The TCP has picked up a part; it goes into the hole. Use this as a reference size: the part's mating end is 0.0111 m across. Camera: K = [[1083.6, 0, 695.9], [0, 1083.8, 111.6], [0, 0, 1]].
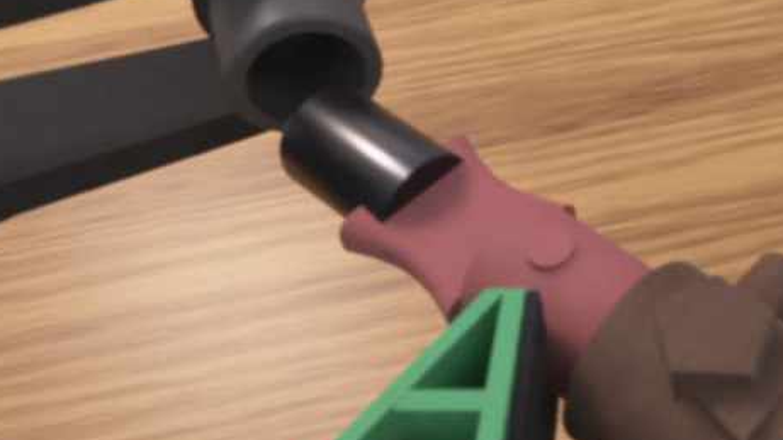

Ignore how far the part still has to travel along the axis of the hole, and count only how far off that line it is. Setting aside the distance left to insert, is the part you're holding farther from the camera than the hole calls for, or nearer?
Farther
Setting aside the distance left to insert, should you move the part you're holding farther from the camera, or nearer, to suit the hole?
Nearer
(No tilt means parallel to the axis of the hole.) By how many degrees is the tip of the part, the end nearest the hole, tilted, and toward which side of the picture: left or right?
26° to the left
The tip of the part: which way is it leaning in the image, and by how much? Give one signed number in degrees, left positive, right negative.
26°
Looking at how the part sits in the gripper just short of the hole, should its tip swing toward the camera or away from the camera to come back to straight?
Its tip should swing 2° toward the camera.
